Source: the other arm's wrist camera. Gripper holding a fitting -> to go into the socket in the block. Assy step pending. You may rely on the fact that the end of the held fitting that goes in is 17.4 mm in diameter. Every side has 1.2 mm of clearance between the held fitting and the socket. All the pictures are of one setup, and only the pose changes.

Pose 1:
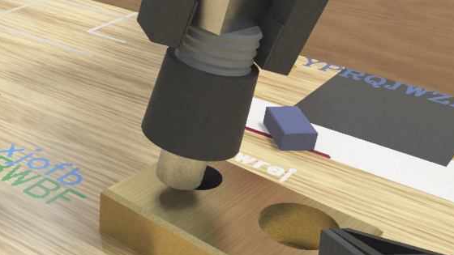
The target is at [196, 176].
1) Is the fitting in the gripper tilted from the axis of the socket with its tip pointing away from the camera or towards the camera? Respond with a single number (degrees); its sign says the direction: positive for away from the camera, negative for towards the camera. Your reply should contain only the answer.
-2.5
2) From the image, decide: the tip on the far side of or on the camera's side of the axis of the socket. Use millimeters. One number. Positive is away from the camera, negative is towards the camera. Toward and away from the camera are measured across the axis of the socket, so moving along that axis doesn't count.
-9.9
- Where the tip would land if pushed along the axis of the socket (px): [176, 187]

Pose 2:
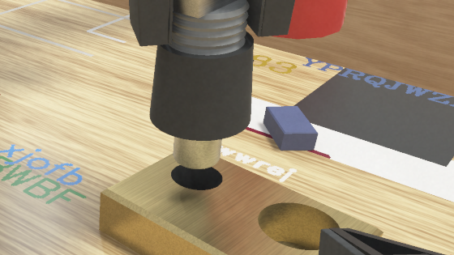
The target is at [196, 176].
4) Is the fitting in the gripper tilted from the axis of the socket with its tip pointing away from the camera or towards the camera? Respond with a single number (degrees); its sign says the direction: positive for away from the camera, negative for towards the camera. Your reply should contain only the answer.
3.2
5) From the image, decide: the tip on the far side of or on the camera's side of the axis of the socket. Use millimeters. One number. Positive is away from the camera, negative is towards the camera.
-1.7
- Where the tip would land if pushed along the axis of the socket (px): [193, 178]

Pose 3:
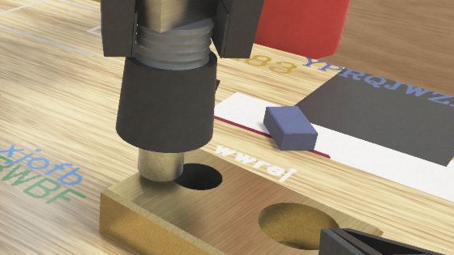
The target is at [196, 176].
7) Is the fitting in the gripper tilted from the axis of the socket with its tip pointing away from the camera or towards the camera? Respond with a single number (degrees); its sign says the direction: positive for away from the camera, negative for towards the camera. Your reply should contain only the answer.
0.0
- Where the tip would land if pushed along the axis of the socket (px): [159, 174]

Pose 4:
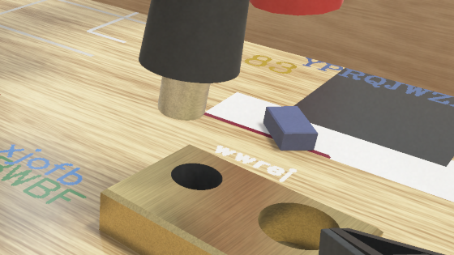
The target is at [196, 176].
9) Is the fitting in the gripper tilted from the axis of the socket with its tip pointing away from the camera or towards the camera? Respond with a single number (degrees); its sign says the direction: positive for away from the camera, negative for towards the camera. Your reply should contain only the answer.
-2.8
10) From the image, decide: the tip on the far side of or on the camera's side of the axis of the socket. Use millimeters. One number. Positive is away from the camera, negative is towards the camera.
3.3
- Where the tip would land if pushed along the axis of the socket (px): [173, 169]

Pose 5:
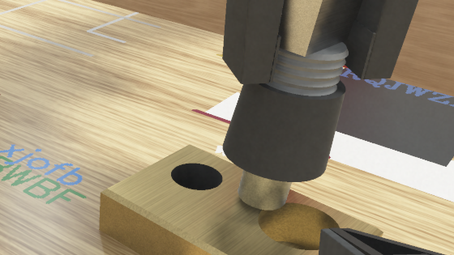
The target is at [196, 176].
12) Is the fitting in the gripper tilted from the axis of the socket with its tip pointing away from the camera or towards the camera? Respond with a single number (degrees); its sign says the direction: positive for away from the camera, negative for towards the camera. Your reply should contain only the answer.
-1.5
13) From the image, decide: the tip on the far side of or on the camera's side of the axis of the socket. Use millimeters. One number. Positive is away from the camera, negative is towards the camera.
-8.7
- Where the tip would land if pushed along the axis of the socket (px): [260, 198]
